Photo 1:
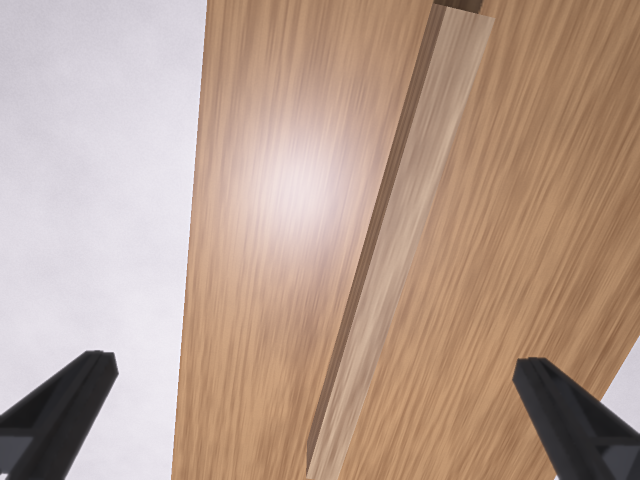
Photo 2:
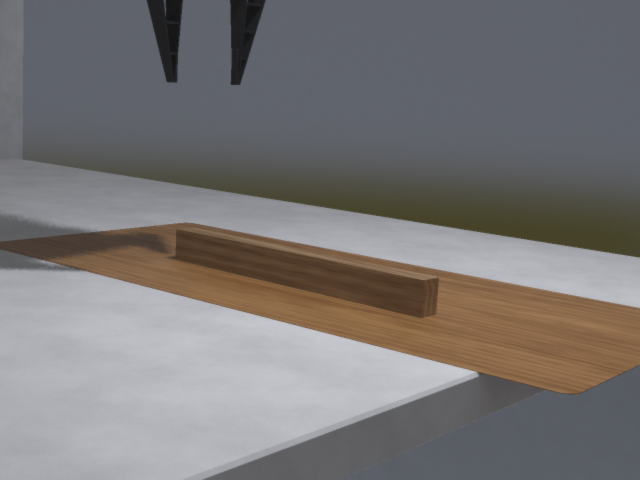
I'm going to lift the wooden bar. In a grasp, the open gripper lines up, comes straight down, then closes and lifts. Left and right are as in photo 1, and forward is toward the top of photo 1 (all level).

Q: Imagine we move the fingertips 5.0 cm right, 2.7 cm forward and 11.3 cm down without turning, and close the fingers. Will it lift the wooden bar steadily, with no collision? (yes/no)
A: no
